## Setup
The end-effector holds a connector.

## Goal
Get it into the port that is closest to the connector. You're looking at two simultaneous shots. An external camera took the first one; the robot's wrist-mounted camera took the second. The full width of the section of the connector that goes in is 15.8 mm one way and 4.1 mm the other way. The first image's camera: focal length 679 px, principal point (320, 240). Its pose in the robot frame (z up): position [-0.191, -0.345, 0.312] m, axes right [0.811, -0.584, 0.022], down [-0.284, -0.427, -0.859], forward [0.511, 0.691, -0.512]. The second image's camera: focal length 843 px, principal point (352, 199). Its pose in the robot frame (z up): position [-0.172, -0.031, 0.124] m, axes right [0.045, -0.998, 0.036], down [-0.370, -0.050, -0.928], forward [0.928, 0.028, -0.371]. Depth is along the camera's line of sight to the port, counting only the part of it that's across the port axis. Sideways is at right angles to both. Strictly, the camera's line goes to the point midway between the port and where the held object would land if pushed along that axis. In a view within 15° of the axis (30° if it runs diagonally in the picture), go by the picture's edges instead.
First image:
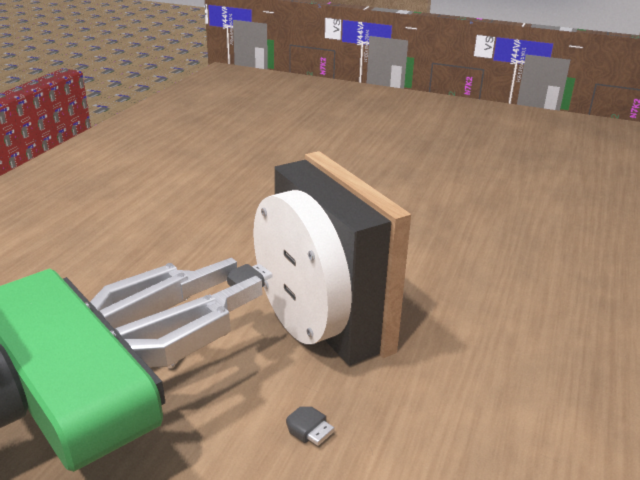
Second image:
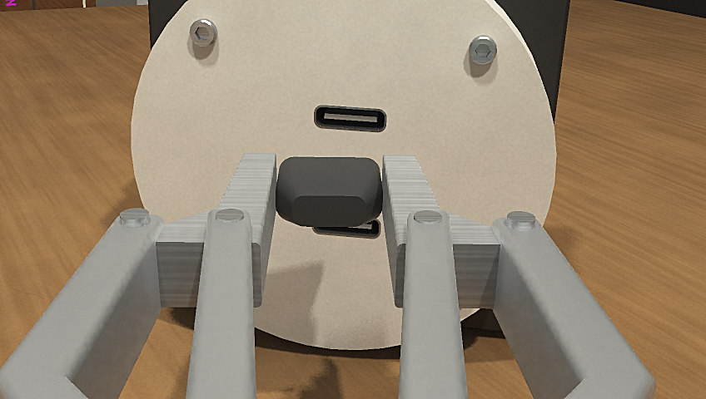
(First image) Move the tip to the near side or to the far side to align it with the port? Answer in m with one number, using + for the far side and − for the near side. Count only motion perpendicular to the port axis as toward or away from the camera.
-0.005
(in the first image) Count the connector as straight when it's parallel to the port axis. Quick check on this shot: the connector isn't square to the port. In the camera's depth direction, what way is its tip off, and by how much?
Away from the camera, 6°
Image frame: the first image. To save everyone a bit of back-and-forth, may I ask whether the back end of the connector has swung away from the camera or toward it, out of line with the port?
Toward
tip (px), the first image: (265, 270)
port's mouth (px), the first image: (289, 257)
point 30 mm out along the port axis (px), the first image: (249, 269)
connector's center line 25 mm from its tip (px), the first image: (234, 284)
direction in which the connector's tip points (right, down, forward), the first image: [0.77, -0.33, 0.55]
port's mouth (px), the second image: (350, 118)
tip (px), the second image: (329, 164)
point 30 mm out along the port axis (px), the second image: (331, 158)
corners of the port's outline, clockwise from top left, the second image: (316, 106), (384, 111), (383, 130), (315, 125)
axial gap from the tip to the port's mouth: 0.017 m
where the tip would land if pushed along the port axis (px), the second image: (340, 141)
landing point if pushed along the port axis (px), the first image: (288, 263)
